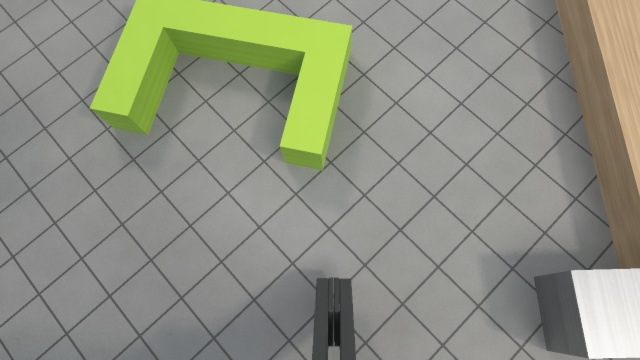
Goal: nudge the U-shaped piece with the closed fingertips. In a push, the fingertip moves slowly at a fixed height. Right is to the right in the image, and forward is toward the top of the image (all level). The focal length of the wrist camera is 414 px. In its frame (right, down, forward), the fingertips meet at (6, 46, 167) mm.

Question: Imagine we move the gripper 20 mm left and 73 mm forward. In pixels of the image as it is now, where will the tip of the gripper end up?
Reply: (289, 129)

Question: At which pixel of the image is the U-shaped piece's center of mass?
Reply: (234, 63)

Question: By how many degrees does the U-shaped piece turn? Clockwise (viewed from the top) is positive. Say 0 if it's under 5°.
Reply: -13

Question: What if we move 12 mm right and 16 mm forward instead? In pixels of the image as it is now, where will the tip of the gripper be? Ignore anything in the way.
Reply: (362, 254)
